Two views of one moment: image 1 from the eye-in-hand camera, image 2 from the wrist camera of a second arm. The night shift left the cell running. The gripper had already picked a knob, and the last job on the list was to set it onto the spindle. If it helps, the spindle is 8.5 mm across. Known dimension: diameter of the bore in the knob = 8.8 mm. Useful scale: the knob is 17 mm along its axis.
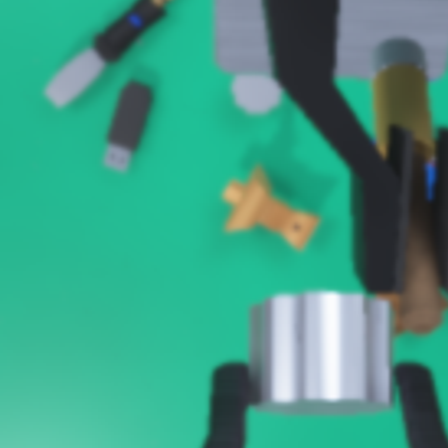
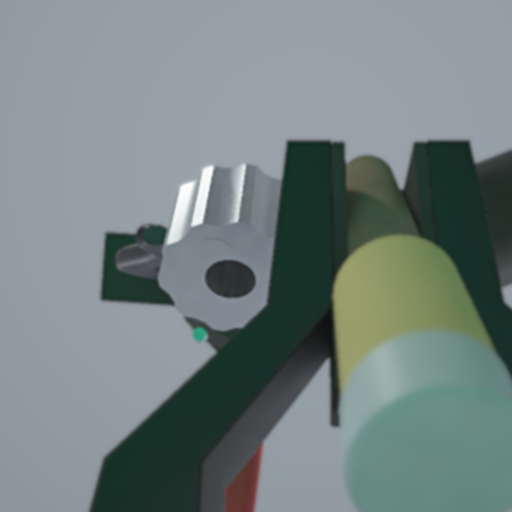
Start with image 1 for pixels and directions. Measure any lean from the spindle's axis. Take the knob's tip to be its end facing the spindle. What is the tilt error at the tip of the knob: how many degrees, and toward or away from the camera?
19° toward the camera
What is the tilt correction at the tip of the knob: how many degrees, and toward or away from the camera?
19° away from the camera
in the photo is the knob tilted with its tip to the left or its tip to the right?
right
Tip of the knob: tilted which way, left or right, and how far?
3° to the right
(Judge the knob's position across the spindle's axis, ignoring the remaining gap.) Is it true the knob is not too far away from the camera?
Yes
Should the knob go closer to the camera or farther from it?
Farther
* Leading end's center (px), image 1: (321, 309)
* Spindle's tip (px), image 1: (422, 329)
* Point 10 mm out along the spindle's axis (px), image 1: (426, 375)
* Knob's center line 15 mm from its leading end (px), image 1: (321, 396)
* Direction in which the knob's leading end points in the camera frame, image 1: [0.00, -0.98, 0.21]
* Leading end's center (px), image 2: (230, 279)
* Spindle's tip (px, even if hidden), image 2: (365, 179)
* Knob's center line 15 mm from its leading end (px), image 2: (237, 225)
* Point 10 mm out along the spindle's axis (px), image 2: (361, 163)
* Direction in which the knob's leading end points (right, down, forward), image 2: [-0.01, 0.54, -0.84]
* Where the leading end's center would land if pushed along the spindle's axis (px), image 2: (225, 298)
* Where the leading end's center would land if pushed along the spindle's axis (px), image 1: (320, 270)
